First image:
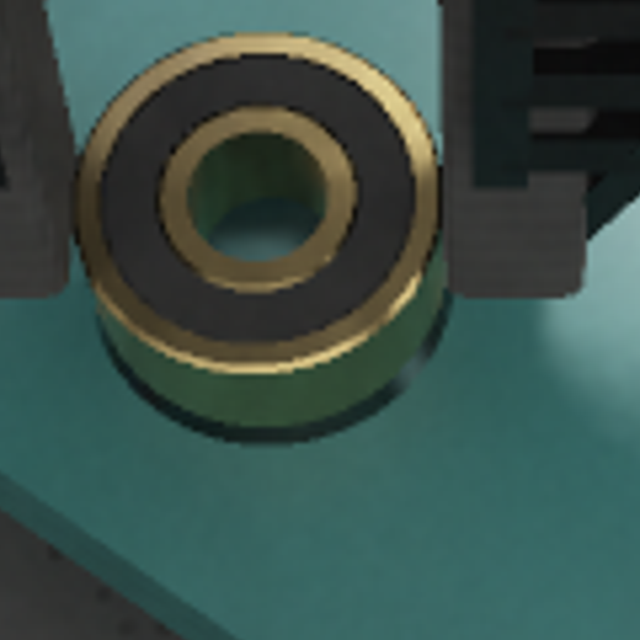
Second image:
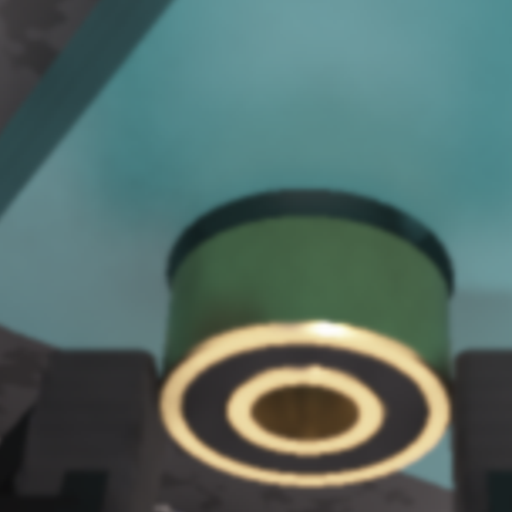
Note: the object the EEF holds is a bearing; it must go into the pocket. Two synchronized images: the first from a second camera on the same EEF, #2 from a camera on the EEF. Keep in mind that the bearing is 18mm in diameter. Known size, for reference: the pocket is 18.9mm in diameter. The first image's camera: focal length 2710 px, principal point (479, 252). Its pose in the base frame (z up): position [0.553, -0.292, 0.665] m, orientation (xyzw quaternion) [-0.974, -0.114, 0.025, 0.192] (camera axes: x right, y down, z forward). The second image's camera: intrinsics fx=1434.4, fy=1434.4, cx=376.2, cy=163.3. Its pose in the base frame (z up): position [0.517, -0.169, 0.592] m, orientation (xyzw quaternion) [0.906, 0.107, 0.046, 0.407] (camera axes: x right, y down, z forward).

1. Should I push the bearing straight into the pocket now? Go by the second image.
Yes. It's lined up and straight, so push it straight in.
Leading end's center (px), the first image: (270, 259)
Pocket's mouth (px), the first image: (272, 271)
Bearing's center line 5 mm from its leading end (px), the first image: (262, 220)
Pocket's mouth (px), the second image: (310, 282)
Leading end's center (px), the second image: (309, 305)
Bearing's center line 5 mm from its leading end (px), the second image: (307, 370)
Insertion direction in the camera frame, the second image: [0.00, -0.75, 0.66]
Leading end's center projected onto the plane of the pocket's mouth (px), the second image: (310, 282)
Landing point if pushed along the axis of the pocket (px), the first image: (272, 272)
